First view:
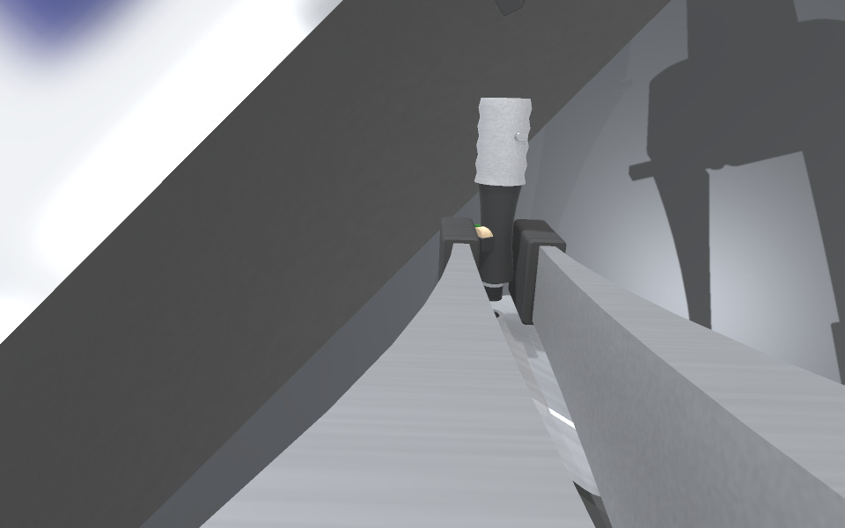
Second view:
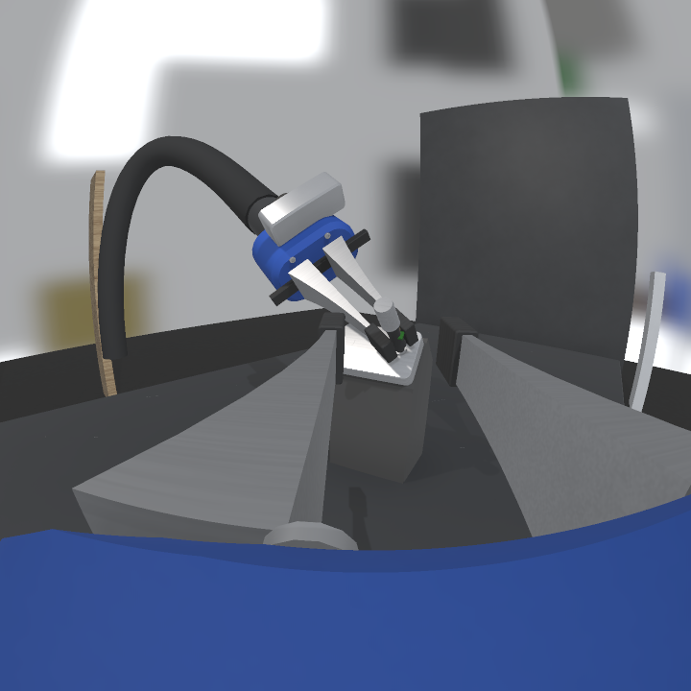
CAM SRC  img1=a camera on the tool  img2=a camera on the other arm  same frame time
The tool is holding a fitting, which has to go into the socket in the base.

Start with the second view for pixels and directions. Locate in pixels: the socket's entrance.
(400, 349)
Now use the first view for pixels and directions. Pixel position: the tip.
(491, 297)
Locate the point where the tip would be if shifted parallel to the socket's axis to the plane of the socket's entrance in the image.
(490, 311)
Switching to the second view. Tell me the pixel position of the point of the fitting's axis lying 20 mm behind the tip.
(393, 331)
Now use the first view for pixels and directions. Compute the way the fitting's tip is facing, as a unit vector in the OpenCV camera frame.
[-0.03, 0.96, 0.29]
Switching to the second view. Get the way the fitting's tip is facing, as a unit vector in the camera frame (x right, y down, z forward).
[0.32, 0.53, 0.78]
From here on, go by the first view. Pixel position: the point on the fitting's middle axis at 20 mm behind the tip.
(497, 217)
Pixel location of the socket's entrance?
(488, 314)
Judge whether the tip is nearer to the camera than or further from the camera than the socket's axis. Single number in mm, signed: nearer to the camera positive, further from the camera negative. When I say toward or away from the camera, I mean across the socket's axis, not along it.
-2.1
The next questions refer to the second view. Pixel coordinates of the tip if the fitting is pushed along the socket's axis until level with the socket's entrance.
(401, 351)
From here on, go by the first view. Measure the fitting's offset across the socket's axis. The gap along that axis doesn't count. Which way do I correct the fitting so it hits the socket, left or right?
left
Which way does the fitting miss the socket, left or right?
right
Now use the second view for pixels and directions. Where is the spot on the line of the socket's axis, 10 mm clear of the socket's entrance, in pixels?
(397, 340)
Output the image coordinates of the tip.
(400, 349)
